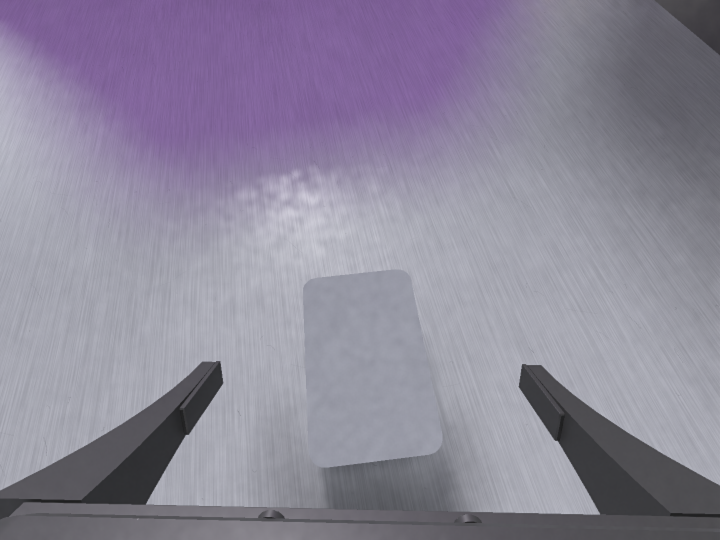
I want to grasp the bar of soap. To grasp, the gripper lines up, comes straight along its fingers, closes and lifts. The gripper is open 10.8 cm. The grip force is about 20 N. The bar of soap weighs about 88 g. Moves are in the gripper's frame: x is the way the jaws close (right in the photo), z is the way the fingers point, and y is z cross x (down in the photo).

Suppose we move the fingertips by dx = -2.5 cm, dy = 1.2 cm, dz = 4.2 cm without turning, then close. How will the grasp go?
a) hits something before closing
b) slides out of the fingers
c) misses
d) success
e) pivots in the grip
d

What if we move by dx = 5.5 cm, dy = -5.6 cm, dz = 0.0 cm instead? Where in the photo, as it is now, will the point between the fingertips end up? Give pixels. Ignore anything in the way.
(545, 220)

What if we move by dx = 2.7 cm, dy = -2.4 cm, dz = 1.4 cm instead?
(439, 297)

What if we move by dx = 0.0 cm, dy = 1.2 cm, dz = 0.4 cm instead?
(369, 393)

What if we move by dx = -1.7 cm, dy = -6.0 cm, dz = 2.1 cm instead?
(324, 200)

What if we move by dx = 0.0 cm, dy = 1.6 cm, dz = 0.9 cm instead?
(369, 394)

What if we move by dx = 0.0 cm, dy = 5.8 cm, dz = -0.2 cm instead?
(368, 501)
